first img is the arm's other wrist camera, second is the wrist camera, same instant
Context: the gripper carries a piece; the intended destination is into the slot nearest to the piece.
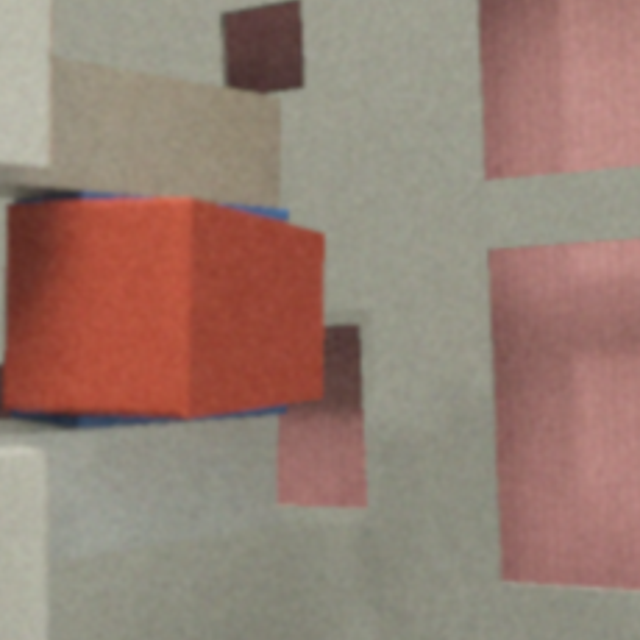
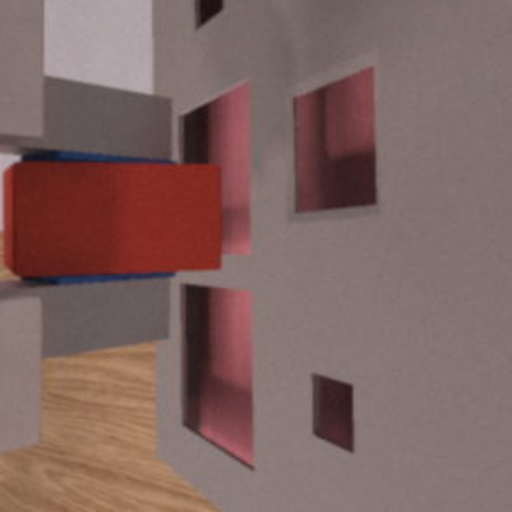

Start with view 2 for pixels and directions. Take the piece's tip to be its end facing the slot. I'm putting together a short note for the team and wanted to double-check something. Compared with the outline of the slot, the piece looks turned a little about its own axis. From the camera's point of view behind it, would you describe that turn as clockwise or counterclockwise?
Clockwise
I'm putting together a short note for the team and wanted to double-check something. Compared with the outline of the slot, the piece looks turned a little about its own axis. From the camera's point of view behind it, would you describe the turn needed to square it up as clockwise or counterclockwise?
Counterclockwise
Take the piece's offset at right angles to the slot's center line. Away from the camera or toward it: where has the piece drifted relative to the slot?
Away from it
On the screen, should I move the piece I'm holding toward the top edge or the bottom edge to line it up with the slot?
top
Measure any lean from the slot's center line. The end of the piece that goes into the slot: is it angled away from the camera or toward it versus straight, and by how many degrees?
Toward the camera, 2°
